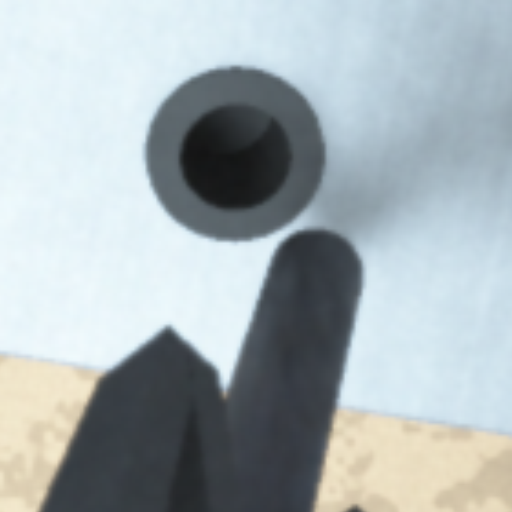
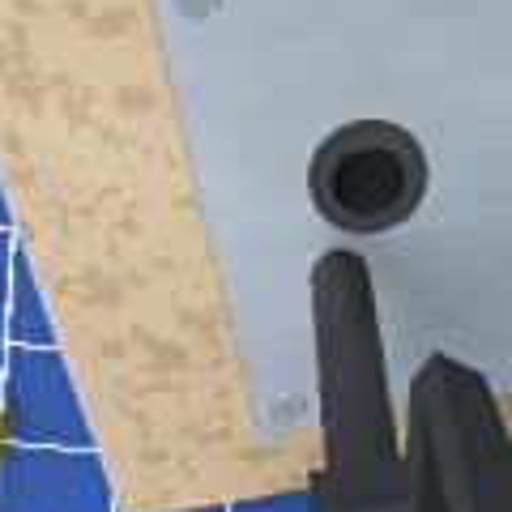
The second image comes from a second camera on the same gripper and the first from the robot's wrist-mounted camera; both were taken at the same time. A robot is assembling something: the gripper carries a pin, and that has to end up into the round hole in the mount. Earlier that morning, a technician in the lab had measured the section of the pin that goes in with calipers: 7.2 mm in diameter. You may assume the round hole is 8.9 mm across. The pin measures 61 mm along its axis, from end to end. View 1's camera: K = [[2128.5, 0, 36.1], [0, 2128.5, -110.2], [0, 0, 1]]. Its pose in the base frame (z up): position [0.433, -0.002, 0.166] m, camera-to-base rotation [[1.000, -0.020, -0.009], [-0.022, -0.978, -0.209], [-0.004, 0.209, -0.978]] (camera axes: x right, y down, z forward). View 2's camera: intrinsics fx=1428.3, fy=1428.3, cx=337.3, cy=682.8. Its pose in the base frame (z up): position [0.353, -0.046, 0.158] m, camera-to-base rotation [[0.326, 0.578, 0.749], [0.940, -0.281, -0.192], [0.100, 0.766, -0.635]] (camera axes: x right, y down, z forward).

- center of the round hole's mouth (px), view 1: [235, 157]
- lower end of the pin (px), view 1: [316, 273]
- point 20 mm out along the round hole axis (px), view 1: [260, 252]
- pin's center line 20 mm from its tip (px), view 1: [286, 380]
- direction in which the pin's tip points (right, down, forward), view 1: [0.23, -0.19, 0.96]
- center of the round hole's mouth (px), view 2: [368, 181]
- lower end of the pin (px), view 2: [340, 277]
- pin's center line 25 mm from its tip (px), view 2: [351, 371]
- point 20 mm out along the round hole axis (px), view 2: [389, 280]
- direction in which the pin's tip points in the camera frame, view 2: [-0.05, -0.61, 0.79]
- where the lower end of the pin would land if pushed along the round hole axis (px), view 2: [333, 236]
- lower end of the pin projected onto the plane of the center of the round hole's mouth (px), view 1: [303, 232]
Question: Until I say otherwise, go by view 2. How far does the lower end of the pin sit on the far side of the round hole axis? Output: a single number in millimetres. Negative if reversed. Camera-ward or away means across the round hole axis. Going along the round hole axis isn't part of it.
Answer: 6
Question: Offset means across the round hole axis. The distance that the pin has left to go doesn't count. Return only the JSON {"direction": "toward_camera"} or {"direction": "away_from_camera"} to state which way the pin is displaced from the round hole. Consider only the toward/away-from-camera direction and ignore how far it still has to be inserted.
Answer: {"direction": "away_from_camera"}
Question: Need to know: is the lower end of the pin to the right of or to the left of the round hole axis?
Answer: left
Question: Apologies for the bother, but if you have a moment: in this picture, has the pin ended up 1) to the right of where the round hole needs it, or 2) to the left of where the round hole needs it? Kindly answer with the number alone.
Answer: 2
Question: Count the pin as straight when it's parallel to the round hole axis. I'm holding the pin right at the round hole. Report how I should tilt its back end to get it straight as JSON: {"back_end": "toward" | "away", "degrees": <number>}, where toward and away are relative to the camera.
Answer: {"back_end": "away", "degrees": 12.8}
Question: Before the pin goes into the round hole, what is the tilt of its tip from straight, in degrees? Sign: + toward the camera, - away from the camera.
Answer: -12.8°
